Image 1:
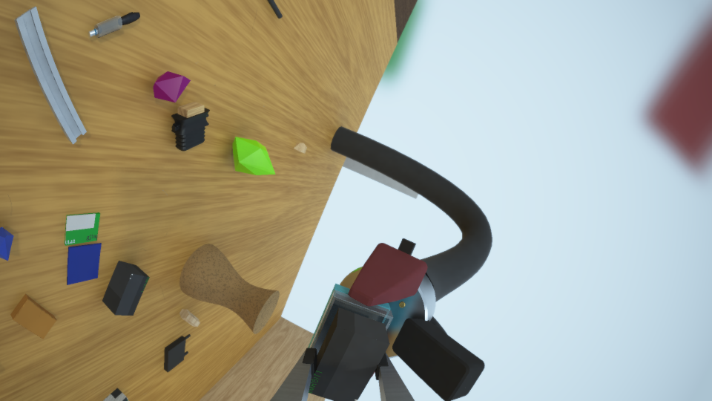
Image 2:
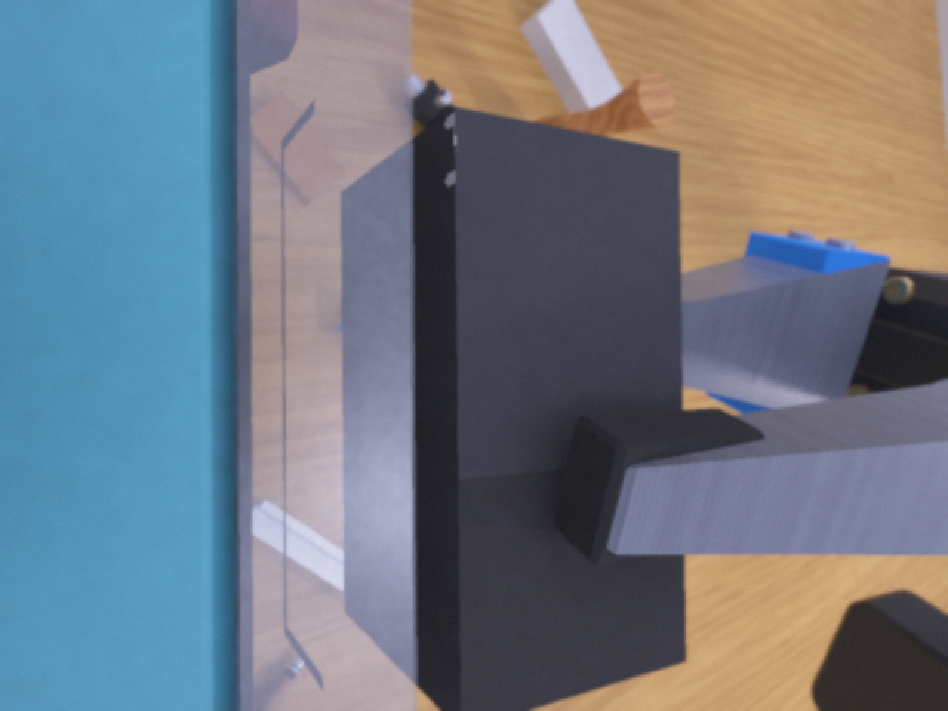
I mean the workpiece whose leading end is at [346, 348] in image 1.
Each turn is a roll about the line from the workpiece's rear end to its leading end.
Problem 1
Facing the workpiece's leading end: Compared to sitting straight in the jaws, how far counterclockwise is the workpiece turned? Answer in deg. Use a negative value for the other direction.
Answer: 20
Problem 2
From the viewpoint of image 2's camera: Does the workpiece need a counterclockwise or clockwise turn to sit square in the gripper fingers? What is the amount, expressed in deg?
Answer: 20° clockwise
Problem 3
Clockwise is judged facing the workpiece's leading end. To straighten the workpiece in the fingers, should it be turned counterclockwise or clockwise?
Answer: clockwise
